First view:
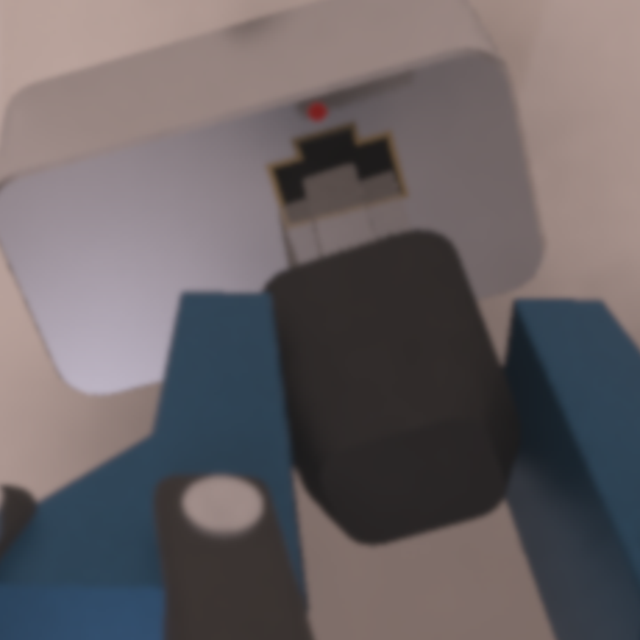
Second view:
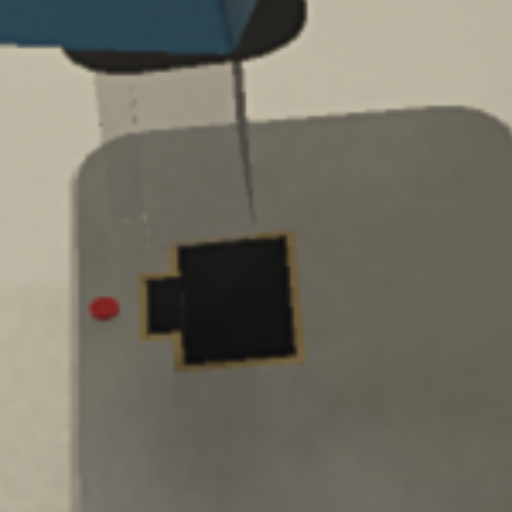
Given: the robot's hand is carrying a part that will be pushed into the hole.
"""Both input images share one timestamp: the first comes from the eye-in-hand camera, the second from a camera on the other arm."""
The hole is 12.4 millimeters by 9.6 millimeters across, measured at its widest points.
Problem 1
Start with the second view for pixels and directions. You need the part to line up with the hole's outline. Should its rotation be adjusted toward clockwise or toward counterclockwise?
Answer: It should be adjusted toward clockwise.
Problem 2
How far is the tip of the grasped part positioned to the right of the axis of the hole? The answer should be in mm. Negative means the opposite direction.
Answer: -2.1
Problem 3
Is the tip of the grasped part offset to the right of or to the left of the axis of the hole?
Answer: Left
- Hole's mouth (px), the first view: [337, 180]
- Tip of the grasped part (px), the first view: [344, 215]
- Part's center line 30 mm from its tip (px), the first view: [400, 430]
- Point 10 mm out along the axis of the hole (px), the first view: [351, 234]
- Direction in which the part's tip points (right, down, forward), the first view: [-0.02, -0.47, 0.88]
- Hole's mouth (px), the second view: [235, 300]
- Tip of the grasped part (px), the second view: [194, 189]
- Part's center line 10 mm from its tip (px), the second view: [182, 57]
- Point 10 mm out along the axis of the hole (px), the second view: [226, 178]
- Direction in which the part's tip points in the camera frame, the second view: [0.10, 0.67, 0.74]
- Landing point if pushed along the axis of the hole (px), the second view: [204, 304]
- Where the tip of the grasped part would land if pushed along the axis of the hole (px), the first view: [331, 165]
